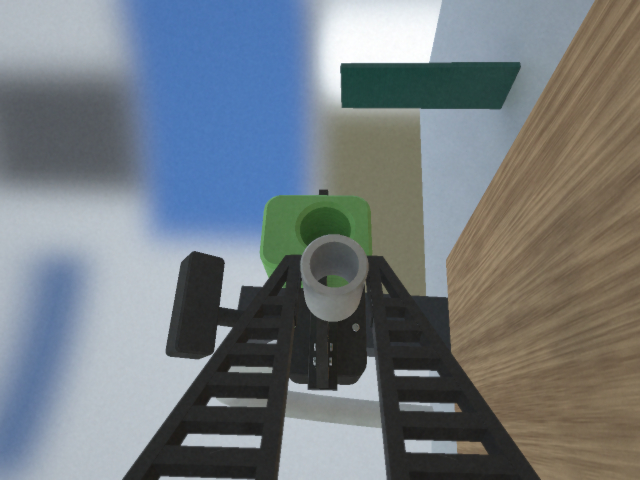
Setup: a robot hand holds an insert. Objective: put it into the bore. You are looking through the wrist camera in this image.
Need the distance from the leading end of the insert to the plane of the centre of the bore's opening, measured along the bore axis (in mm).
7.3

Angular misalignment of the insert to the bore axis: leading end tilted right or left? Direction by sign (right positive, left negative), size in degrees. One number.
0

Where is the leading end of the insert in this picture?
(332, 293)

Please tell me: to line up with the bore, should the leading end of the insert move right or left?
Left

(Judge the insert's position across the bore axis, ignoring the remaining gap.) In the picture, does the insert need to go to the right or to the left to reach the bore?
It needs to go to the left.

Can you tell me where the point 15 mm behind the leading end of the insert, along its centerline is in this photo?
(333, 280)

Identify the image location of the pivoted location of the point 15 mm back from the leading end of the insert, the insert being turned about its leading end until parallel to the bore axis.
(333, 279)

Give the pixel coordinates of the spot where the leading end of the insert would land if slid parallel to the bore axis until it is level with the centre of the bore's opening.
(332, 299)

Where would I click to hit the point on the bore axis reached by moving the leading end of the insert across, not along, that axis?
(325, 218)

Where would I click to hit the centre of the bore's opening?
(325, 227)

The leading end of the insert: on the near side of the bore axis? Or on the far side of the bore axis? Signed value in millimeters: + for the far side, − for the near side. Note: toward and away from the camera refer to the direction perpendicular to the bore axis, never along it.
-31.5

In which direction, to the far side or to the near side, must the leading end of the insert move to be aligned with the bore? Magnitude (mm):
31.5 mm to the far side

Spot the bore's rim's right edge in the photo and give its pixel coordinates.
(351, 227)
